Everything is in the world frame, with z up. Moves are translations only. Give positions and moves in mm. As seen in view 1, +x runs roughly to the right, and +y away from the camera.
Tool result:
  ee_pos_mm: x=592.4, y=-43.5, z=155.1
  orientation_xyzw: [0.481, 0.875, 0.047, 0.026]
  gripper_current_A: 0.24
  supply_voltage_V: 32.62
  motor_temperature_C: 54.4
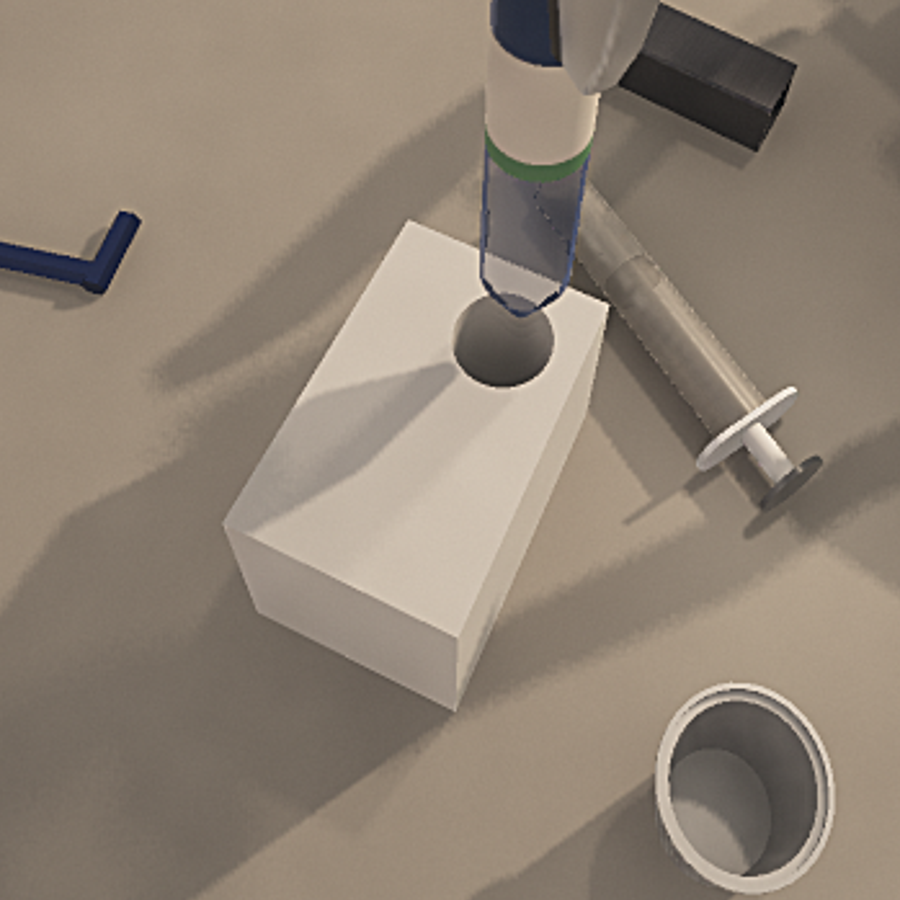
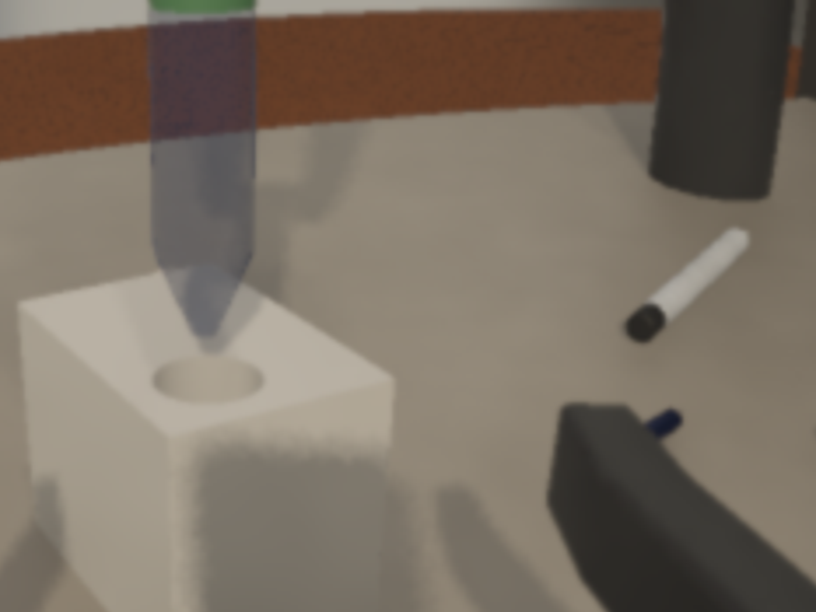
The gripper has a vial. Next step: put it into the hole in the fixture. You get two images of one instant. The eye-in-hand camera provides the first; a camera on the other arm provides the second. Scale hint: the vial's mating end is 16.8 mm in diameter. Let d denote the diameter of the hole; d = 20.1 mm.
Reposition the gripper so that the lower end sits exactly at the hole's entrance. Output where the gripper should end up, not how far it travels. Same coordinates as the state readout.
x=589.5, y=-45.2, z=144.8
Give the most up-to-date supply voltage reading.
32.62 V
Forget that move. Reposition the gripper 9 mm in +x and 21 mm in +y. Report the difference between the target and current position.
x=9.0, y=21.0, z=0.0
